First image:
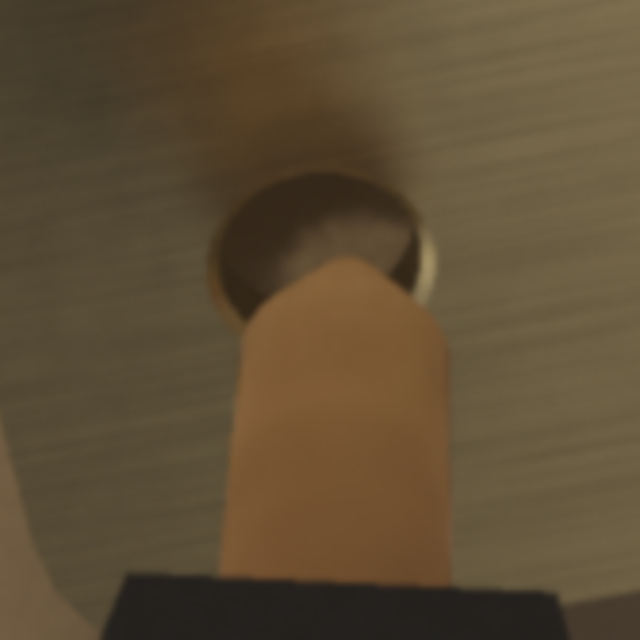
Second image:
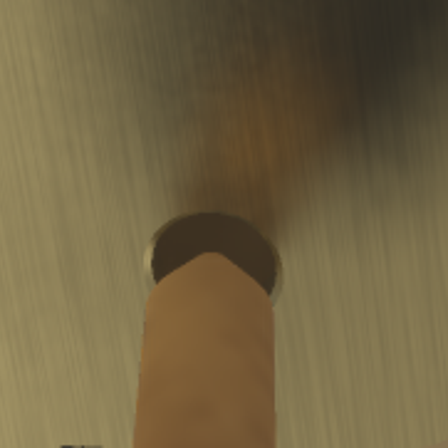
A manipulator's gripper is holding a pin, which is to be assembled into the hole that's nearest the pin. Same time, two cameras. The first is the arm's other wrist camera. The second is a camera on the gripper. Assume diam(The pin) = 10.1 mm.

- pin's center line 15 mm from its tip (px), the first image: (338, 492)
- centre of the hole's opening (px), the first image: (320, 267)
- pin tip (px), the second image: (211, 266)
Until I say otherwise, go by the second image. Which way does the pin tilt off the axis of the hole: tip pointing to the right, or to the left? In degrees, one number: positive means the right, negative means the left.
-5
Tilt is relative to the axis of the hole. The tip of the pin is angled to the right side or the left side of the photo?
It is angled to the left side.
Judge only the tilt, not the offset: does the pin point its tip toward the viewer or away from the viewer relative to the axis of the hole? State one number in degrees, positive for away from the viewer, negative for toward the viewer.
-6
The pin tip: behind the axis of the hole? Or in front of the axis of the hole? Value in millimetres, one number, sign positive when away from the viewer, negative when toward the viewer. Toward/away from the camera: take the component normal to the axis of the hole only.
-1.3
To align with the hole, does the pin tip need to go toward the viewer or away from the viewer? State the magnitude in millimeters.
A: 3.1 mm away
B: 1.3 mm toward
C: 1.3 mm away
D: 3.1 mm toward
C
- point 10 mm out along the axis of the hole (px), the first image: (337, 388)
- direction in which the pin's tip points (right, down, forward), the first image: [0.08, -0.42, 0.90]
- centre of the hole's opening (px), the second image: (212, 272)
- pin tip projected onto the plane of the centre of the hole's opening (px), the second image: (213, 258)
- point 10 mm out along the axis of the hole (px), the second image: (199, 342)
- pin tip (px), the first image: (349, 280)
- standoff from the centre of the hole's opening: 1.3 mm
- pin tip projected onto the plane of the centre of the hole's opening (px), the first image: (346, 266)
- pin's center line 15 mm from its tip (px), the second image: (206, 397)
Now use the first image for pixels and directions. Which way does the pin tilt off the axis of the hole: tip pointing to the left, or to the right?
right
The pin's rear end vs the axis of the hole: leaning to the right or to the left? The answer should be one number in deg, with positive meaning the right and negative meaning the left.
-7
